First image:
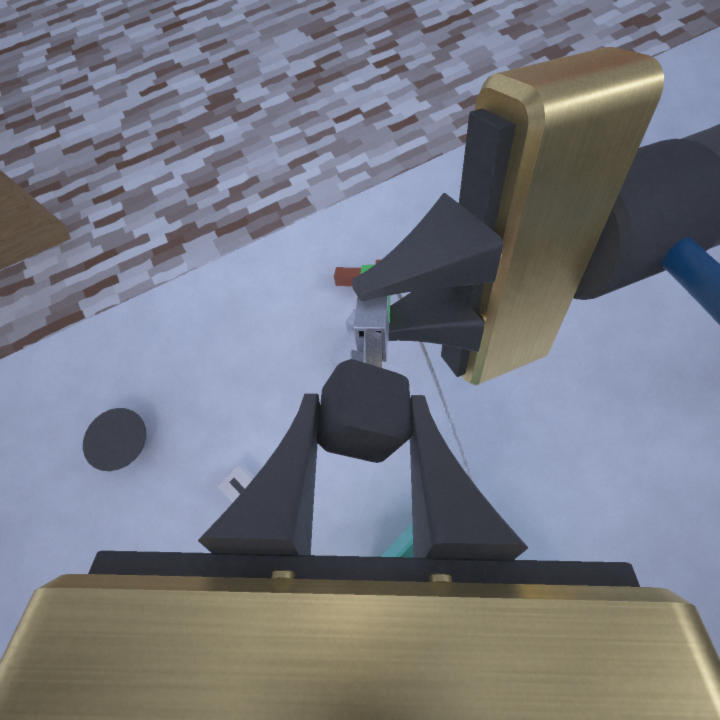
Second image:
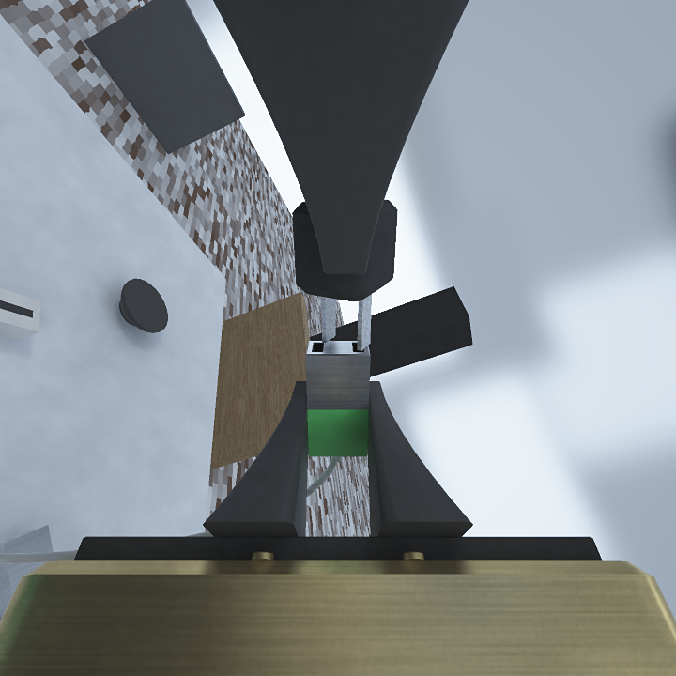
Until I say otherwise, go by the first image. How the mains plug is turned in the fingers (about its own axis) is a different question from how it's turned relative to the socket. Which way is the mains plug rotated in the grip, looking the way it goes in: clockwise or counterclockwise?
clockwise
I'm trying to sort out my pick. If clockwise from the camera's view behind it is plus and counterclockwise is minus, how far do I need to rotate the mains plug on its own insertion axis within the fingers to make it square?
-25°
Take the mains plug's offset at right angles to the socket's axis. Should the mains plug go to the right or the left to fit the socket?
It should go to the right.
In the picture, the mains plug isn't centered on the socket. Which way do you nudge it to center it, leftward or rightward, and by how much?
Rightward, 2.3 mm
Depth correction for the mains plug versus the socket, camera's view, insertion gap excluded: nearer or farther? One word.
farther
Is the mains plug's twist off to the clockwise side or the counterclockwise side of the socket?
clockwise
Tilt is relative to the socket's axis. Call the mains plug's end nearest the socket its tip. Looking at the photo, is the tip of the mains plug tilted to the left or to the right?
To the left.
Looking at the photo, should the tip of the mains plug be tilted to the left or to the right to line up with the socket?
To the right.
